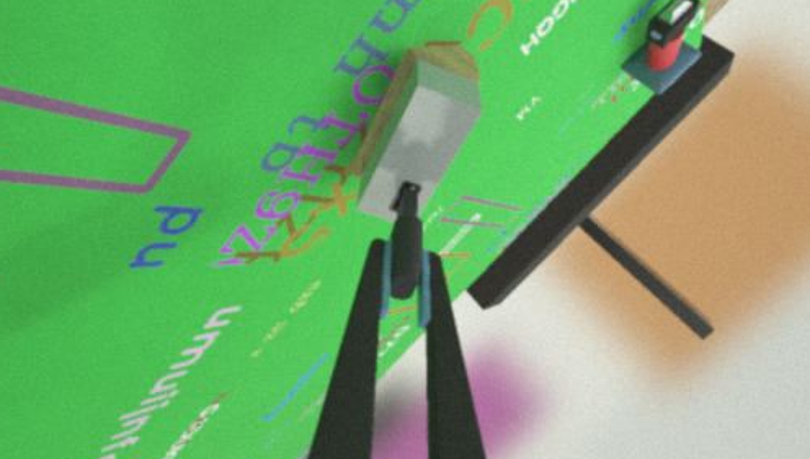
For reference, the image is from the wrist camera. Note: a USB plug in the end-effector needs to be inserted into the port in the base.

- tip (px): (407, 200)
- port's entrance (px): (405, 198)
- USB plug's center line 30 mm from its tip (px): (403, 280)
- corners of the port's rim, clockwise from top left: (405, 183), (419, 187), (404, 212), (391, 208)
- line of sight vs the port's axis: 41 deg
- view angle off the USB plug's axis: 49 deg
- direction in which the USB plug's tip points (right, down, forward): [0.07, -0.67, 0.74]
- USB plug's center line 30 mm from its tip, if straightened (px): (406, 272)
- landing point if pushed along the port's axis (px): (407, 191)
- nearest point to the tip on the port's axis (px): (405, 207)
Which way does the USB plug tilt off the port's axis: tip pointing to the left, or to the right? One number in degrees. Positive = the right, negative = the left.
+2
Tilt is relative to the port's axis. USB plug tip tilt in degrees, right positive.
2
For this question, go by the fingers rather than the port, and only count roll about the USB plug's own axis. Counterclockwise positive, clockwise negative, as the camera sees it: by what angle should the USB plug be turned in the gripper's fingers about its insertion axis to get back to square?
-6°
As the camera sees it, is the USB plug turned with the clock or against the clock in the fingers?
against
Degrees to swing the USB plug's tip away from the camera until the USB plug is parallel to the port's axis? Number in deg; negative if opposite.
+7
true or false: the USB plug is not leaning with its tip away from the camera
true
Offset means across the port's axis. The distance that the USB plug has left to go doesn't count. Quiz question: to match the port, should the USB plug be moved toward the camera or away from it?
Away from it
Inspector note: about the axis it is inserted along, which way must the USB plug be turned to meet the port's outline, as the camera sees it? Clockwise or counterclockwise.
clockwise
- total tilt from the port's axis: 7 deg
